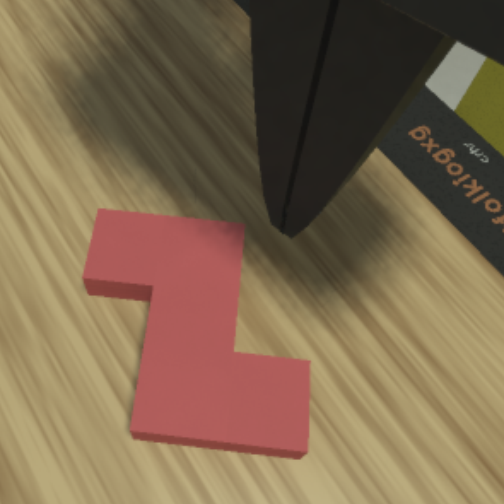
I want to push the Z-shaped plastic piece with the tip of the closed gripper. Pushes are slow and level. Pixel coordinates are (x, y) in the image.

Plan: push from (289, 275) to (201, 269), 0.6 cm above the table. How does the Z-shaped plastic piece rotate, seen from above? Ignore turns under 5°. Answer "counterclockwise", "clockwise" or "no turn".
counterclockwise

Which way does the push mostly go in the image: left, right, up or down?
left
